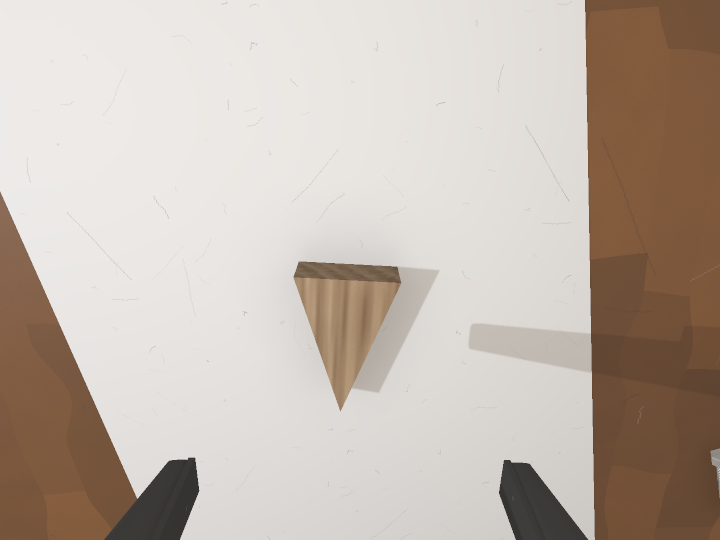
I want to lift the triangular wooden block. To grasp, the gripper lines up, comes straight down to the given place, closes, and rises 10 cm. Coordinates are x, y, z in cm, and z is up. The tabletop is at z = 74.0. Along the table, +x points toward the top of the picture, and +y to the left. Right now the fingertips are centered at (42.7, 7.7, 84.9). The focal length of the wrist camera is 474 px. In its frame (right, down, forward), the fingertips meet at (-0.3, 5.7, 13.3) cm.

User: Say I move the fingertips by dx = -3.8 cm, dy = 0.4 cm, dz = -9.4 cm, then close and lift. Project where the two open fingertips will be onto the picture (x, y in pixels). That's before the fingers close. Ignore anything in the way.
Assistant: (259, 392) and (431, 394)

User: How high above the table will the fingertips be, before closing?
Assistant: 1.5 cm

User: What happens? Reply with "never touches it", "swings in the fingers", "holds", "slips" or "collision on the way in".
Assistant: holds
